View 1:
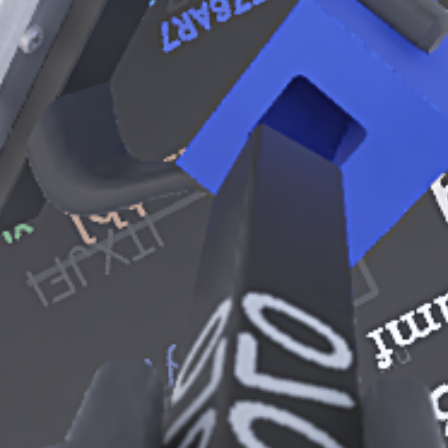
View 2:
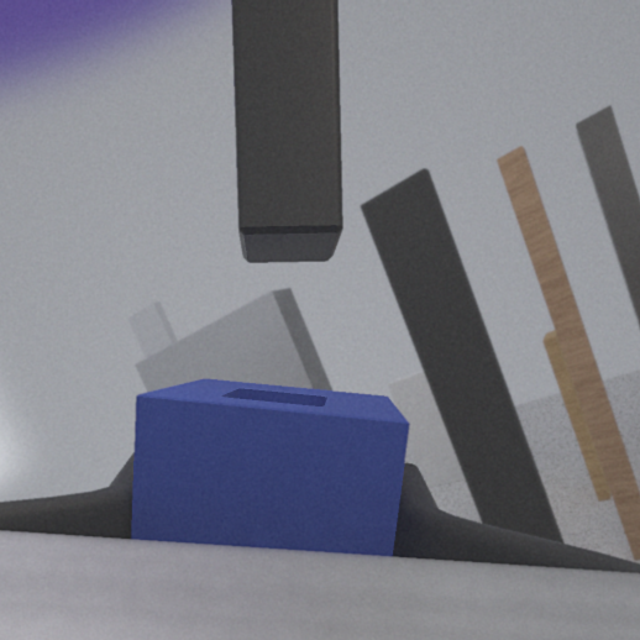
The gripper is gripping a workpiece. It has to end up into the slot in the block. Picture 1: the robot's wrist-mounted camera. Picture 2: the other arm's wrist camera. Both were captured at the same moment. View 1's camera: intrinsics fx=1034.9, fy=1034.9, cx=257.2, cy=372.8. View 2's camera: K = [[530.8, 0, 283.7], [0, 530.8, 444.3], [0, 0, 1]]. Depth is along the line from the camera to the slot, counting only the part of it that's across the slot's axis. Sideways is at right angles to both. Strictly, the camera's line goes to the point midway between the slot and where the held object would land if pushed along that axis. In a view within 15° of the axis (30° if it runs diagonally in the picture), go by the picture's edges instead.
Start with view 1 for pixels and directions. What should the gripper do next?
Tilt the workpiece's tail end 9° left and 6° to the far side, pivoting on its leading end. Turn it 8° clockwise, as seen from its tail end. Then guide it straight in.

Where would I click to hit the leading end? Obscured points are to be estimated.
[277, 185]

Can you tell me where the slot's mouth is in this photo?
[305, 136]

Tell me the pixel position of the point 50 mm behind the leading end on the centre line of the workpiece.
[265, 350]

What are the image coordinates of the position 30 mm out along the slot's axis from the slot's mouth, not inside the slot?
[266, 204]

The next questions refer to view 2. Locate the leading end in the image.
[289, 249]

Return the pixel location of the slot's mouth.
[277, 396]

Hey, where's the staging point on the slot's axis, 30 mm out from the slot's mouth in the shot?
[294, 199]

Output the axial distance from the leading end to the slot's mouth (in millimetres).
23 mm

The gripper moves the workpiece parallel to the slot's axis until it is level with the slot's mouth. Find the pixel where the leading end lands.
[277, 396]

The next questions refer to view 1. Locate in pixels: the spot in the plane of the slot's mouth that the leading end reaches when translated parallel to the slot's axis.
[306, 136]

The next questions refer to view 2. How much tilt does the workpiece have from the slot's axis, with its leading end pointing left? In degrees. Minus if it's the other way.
-6

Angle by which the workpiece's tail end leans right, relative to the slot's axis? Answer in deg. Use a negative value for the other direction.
-6

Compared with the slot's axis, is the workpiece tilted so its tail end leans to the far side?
Yes
